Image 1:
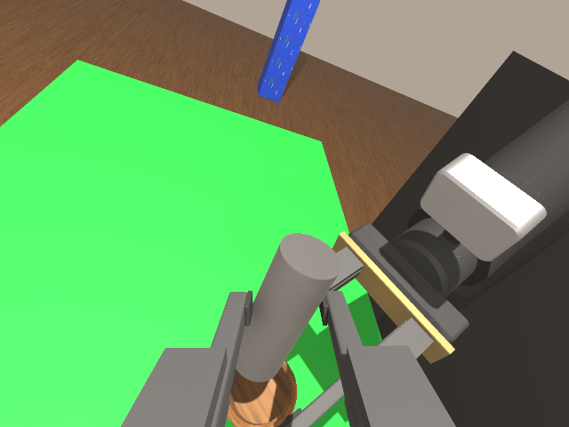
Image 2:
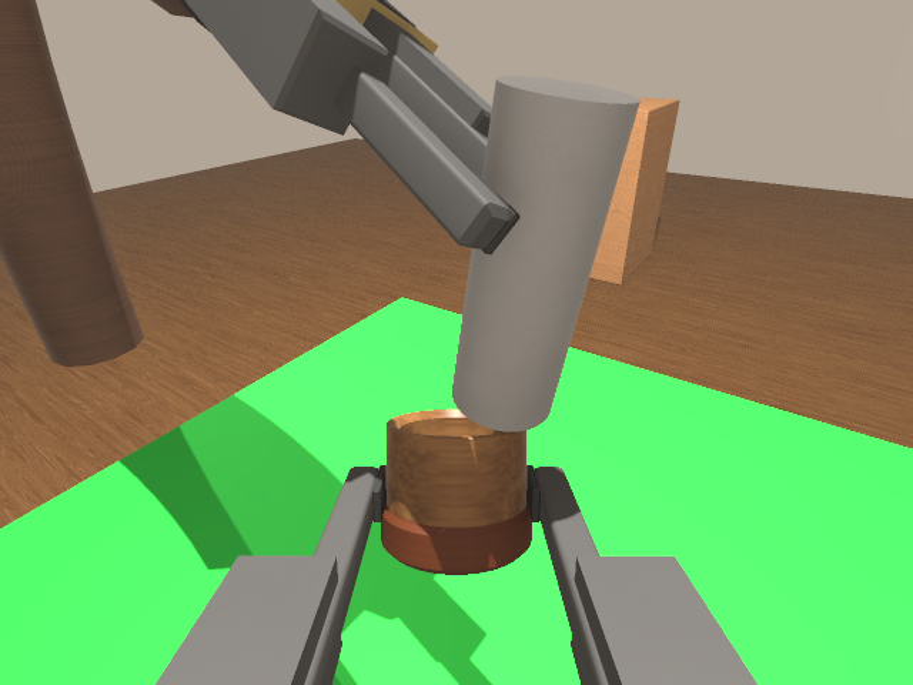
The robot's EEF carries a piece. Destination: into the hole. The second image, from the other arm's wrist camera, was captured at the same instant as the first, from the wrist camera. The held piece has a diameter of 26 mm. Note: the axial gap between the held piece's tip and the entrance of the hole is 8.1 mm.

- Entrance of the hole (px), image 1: (258, 388)
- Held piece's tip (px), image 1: (256, 356)
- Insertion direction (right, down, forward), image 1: [0.01, 0.53, 0.85]
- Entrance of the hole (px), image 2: (456, 421)
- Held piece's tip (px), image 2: (501, 396)
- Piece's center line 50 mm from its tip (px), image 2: (541, 208)
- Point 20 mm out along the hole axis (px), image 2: (456, 348)
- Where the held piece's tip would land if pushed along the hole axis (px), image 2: (501, 427)
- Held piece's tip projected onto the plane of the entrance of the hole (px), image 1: (257, 358)

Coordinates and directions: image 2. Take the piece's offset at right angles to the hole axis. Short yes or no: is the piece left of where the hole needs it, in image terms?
No

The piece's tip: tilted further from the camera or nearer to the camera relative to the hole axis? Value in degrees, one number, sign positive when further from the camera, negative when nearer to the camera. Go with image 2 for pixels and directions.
+31

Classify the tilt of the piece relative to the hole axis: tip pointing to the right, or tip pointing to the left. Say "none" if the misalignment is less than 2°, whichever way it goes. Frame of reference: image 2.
Left

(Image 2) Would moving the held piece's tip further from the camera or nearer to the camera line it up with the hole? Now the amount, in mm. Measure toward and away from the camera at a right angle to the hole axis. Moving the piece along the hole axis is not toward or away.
Further, 7 mm

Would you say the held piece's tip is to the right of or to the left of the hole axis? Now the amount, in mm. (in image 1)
Left, 1 mm
